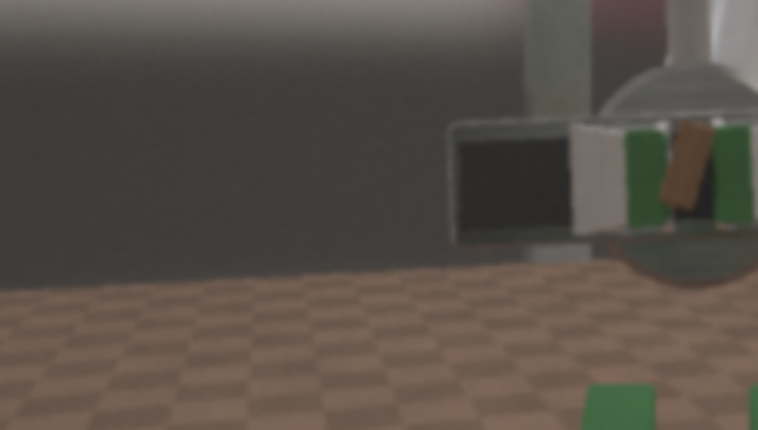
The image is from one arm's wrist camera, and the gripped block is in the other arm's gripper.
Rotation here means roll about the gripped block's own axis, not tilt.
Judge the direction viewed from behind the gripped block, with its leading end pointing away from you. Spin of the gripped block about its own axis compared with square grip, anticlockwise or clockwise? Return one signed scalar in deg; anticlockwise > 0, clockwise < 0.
19
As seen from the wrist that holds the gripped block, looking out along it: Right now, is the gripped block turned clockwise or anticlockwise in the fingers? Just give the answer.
Anticlockwise
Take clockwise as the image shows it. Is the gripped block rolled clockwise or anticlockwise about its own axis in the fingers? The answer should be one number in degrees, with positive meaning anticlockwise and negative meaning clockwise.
-19
